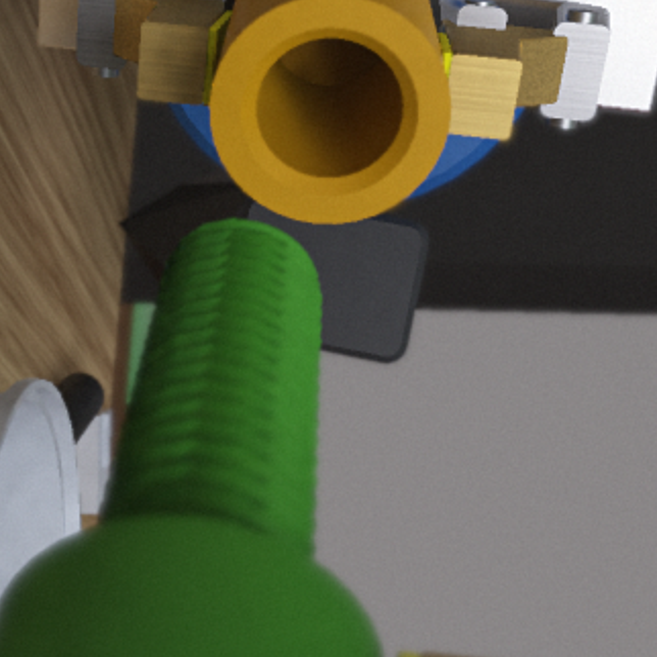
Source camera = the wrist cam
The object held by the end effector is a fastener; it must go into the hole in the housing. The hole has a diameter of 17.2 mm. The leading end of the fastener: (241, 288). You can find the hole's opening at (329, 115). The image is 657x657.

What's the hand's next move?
Move the fastener 7.7 mm to the right and 7.7 mm toward the viewer. Then slide it straight in.
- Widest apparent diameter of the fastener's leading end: 147 px
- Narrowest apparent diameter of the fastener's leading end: 129 px
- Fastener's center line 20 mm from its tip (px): (224, 401)
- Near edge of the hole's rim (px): (336, 42)
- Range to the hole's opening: 14.3 cm
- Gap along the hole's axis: 29.4 mm
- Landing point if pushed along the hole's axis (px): (258, 171)
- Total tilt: 0 degrees
